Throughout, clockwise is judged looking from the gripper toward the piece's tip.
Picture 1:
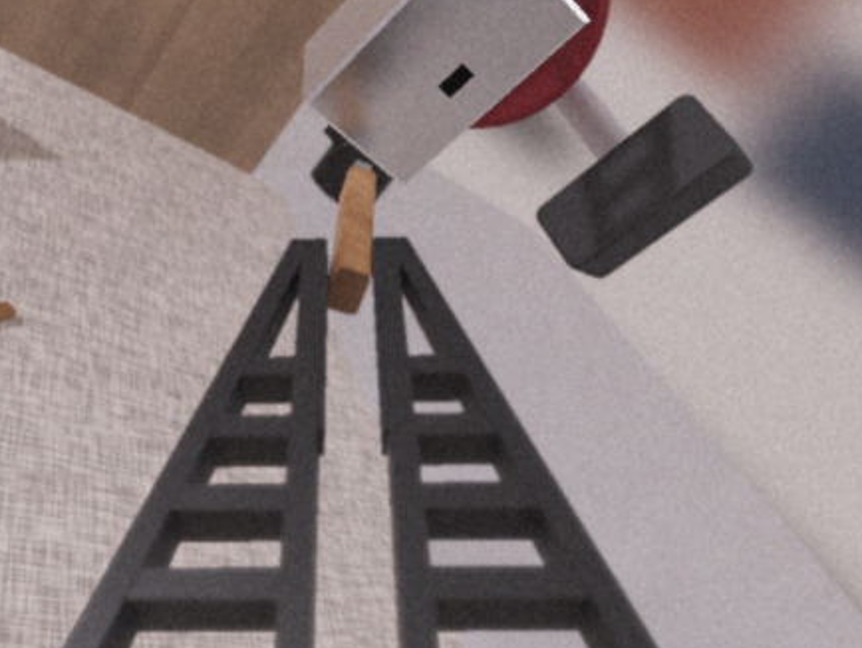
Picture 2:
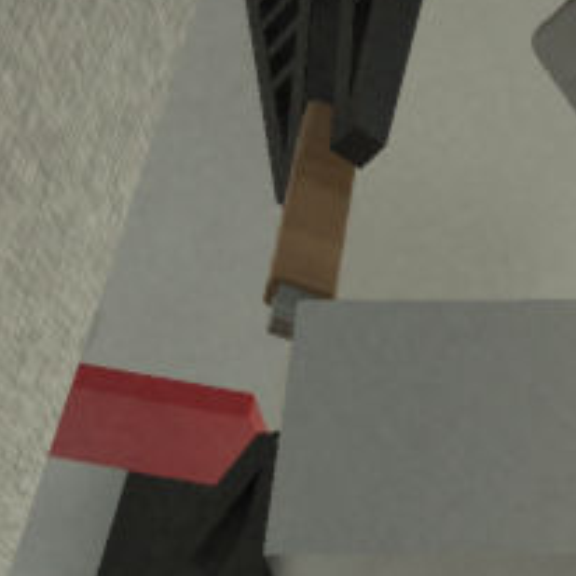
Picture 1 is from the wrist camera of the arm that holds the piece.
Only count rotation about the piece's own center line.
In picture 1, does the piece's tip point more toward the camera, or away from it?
Away
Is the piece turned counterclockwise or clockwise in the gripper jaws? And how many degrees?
Clockwise, 18°
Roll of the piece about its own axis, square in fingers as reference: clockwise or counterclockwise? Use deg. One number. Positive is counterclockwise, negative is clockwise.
-18
